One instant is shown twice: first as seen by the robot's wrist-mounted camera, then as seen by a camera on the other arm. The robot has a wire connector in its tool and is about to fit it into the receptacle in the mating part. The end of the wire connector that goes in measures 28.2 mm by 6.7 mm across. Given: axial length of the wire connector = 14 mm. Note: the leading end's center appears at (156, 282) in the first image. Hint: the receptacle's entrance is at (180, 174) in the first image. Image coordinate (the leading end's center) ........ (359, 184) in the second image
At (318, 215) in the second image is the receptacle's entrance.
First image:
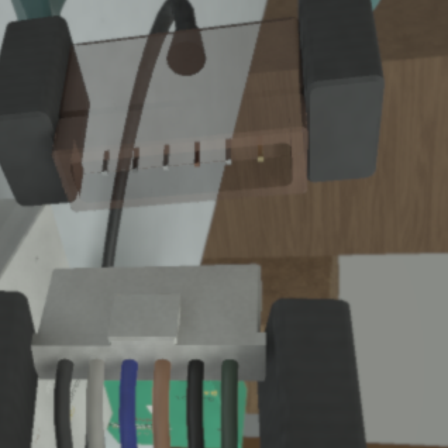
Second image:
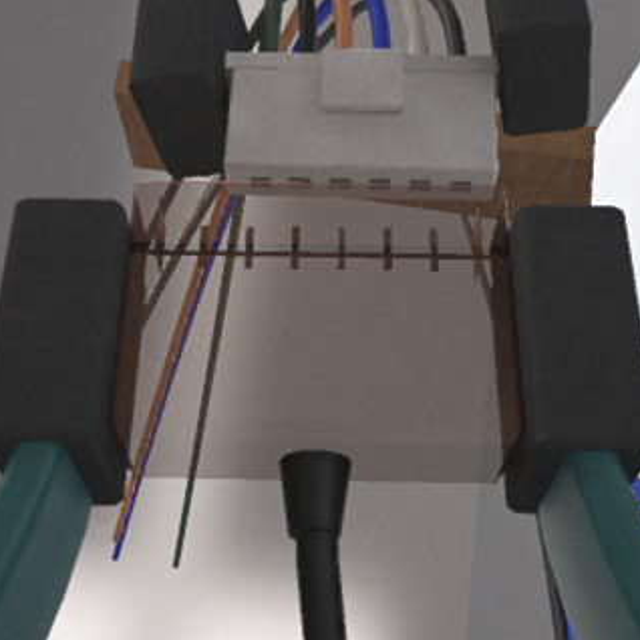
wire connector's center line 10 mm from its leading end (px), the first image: (149, 338)
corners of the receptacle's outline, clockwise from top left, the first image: (68, 163), (291, 142), (292, 185), (81, 203)
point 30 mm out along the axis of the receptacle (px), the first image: (171, 366)
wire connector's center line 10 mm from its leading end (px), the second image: (362, 104)
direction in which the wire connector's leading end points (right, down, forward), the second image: [-0.05, 0.90, -0.43]
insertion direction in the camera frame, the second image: [-0.02, 0.86, -0.51]
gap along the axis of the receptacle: 10.2 mm
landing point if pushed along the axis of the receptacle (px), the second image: (360, 267)
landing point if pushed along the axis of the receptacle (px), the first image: (160, 226)

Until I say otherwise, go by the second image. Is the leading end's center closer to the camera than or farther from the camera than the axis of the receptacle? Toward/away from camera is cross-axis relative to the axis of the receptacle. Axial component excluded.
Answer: farther

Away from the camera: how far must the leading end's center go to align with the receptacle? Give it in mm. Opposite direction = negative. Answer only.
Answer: -9.7

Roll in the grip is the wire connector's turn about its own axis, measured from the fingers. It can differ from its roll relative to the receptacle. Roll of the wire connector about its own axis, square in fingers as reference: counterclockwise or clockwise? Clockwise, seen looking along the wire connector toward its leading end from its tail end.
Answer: counterclockwise

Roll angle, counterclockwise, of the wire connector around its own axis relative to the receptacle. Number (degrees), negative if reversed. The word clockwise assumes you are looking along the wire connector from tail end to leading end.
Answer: -2

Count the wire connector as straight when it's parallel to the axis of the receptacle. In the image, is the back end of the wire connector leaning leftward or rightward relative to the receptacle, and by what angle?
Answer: Rightward, 2°

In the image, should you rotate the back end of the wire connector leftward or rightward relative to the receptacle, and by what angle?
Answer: Leftward, 2°

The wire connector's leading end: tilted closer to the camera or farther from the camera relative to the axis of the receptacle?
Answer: farther

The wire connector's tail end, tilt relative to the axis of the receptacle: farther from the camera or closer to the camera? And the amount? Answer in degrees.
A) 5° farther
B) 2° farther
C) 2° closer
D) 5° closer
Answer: D

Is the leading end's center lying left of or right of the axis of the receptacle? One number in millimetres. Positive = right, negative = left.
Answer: 4.0

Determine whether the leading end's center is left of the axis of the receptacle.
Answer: no
